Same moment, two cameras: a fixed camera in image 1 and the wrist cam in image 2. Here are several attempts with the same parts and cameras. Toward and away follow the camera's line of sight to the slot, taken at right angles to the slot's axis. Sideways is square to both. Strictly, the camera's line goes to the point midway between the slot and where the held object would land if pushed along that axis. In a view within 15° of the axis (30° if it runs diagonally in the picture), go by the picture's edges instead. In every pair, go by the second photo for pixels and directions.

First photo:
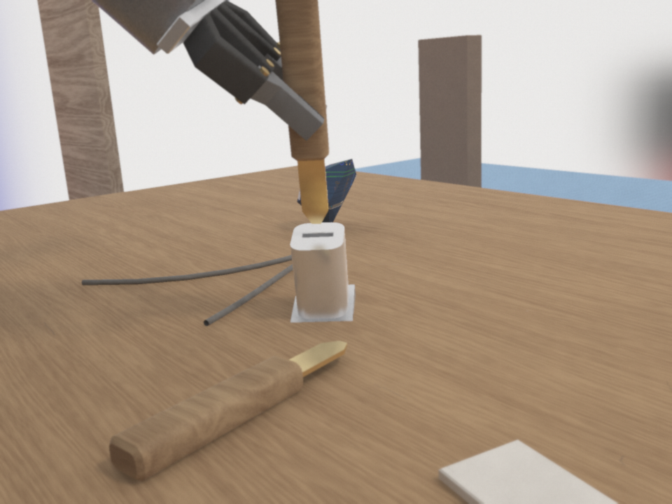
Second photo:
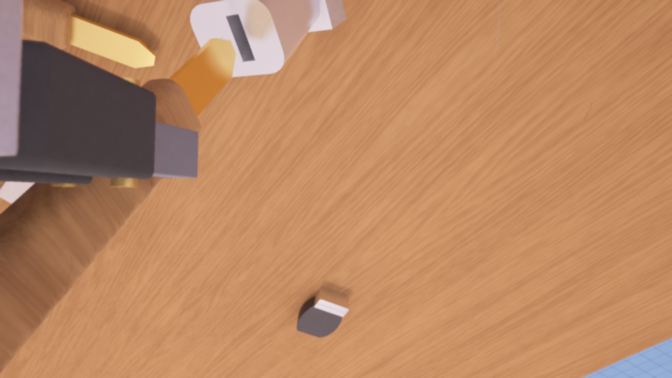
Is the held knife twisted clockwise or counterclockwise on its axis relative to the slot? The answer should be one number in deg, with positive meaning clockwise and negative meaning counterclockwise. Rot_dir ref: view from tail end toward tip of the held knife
0
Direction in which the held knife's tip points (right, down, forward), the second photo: [0.28, -0.66, 0.70]

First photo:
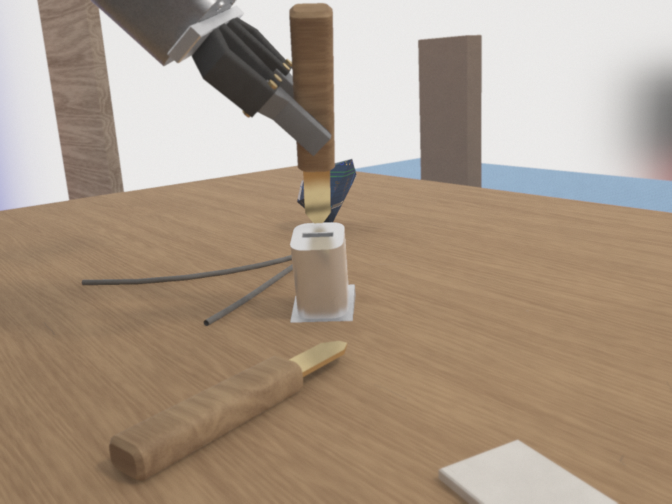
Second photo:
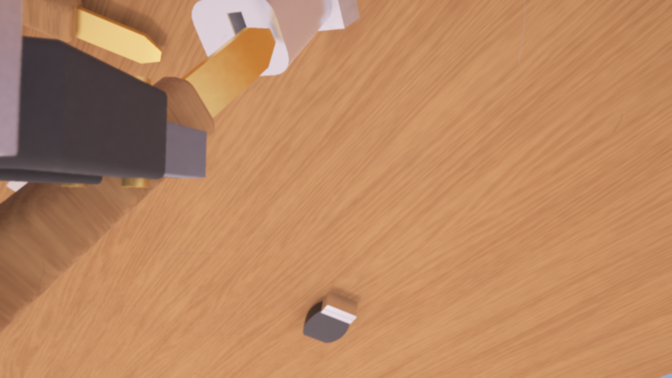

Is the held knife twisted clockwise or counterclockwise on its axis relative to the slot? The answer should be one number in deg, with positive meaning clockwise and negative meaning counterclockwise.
-5
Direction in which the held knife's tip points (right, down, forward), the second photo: [0.52, -0.67, 0.52]

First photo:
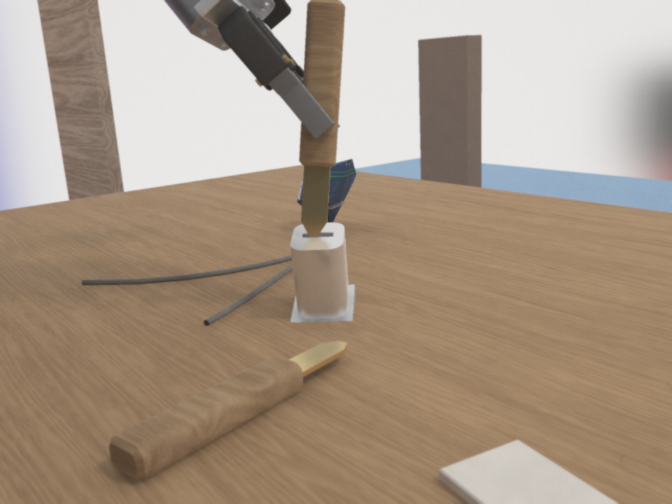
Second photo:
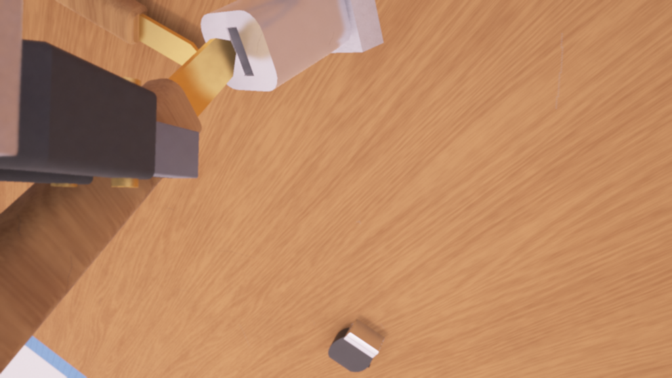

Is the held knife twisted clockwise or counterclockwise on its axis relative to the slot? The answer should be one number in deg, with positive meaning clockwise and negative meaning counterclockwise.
2
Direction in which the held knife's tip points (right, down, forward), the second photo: [0.28, -0.66, 0.70]

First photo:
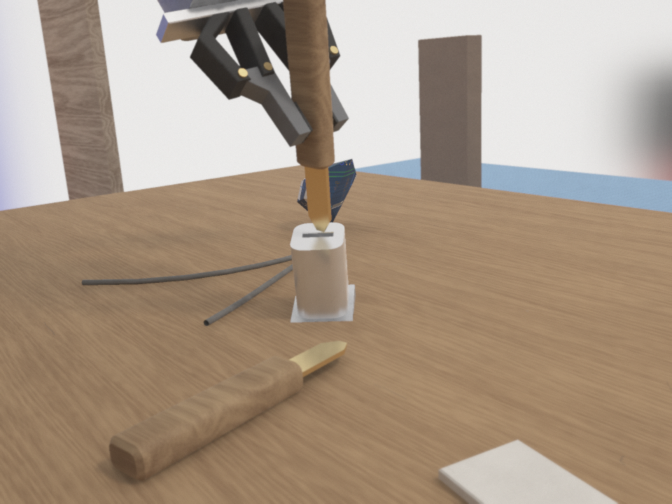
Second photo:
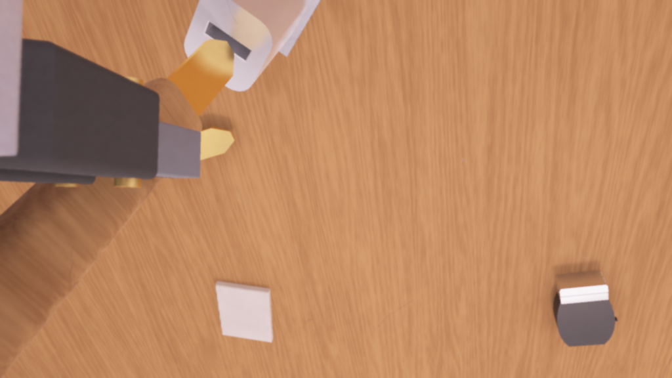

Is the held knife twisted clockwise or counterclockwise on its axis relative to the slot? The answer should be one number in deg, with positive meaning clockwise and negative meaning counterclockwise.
34
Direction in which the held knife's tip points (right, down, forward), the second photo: [0.26, -0.66, 0.71]

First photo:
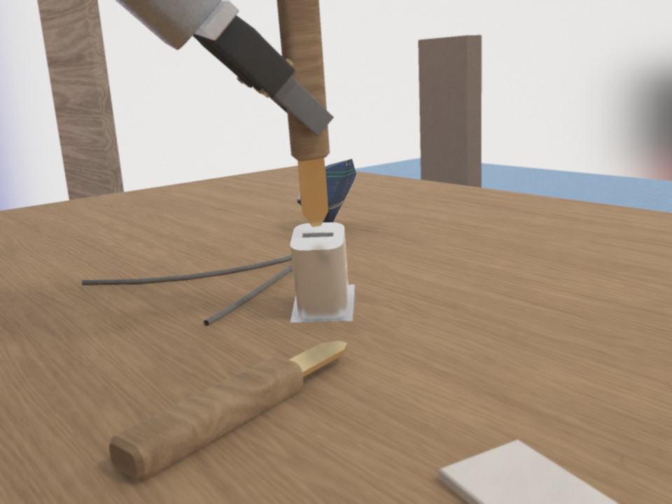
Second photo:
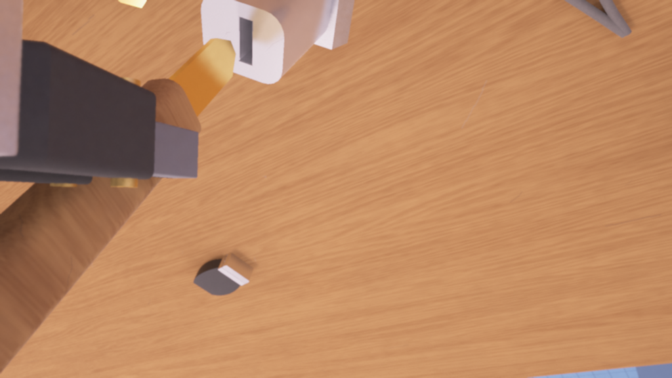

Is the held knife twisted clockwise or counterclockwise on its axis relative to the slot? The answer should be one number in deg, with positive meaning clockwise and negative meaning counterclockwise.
-22
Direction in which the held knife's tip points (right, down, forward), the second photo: [0.28, -0.66, 0.70]

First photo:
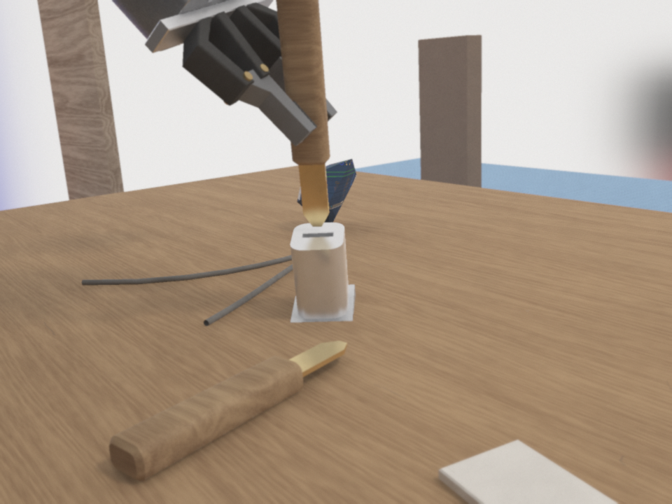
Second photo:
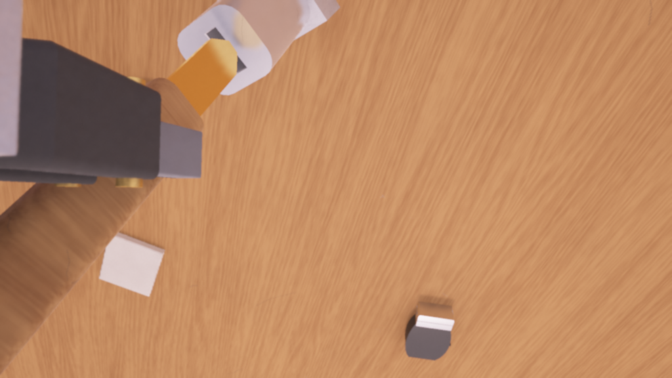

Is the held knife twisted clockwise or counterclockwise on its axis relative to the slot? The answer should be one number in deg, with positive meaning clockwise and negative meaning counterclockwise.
5
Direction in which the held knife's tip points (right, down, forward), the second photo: [0.28, -0.66, 0.70]
